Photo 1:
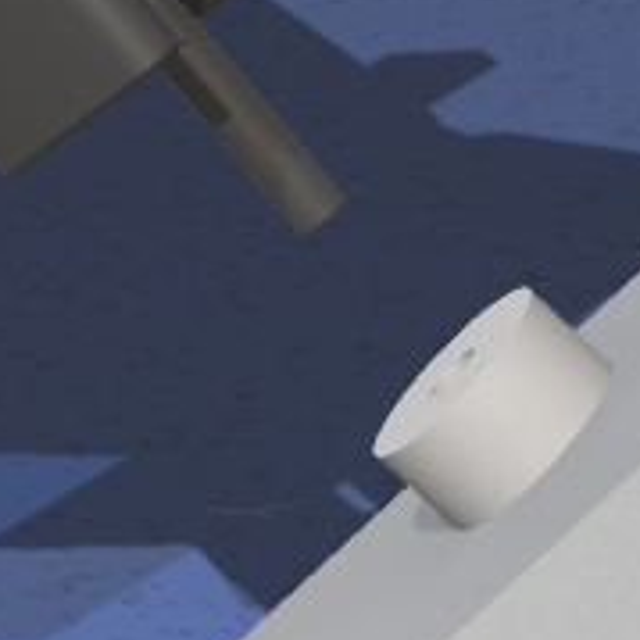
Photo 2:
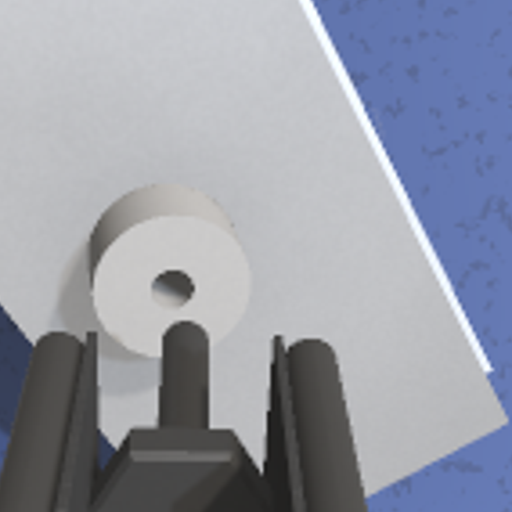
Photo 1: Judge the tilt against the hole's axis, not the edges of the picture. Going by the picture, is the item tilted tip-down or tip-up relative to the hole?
tip-down
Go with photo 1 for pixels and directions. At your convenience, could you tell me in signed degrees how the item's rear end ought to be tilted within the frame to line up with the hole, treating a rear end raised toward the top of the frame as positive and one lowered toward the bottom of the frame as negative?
-7°
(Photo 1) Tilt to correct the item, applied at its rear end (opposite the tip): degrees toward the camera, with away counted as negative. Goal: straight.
4°
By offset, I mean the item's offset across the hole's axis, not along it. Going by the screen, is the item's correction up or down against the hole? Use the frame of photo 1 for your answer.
The correction is down on the screen.
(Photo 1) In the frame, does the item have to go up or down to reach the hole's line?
It has to go down in the frame.
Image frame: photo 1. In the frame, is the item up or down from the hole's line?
It's up from the line in the frame.
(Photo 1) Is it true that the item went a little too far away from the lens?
No
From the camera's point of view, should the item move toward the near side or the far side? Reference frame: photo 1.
Toward the far side.
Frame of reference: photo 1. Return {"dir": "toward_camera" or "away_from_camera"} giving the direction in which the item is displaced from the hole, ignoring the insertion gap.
{"dir": "toward_camera"}
